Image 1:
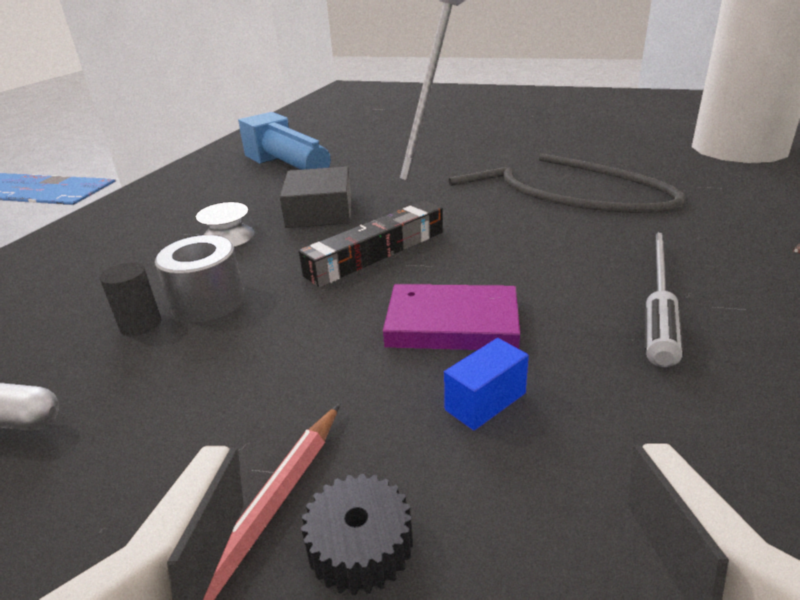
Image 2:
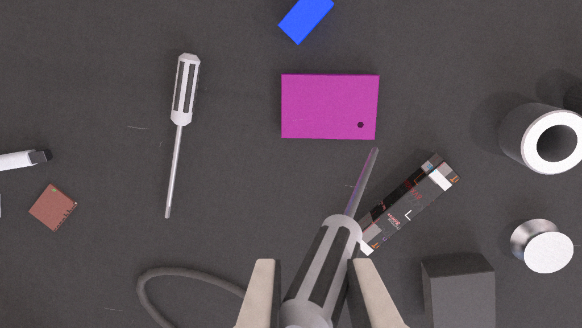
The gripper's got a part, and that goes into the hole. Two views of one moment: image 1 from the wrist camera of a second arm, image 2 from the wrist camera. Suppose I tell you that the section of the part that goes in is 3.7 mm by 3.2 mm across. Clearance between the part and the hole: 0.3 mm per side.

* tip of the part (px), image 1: x=404, y=178
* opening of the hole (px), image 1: x=411, y=294
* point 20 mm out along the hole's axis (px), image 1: x=409, y=258
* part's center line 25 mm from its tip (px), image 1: x=418, y=122
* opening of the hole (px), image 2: x=360, y=124
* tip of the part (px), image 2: x=375, y=149
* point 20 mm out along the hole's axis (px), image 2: x=364, y=131
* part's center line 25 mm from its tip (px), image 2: x=366, y=170
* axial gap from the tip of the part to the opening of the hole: 59.9 mm
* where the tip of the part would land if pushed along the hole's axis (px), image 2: x=361, y=125
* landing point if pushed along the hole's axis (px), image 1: x=410, y=293

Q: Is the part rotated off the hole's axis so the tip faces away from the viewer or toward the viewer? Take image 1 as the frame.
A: toward

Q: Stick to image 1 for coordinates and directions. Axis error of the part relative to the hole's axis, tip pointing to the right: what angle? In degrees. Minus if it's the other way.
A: -17.0

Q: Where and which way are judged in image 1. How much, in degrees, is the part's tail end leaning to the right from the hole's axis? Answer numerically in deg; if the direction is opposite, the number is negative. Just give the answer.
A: 17.0

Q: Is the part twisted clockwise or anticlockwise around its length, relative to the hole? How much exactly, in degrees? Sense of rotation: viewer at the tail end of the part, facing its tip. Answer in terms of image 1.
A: Unclear from this view: somewhere between 5.0° clockwise and 36.0° anticlockwise. I'd look again from closer, or from another side.

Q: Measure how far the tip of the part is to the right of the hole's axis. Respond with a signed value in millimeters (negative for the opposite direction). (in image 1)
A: -0.5
